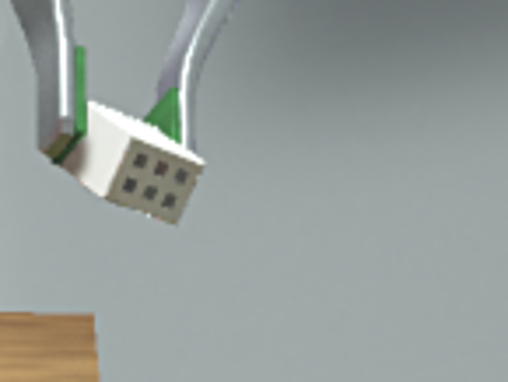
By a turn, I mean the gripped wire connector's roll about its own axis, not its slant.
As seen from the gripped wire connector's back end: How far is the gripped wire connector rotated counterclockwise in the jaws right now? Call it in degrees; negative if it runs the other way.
0
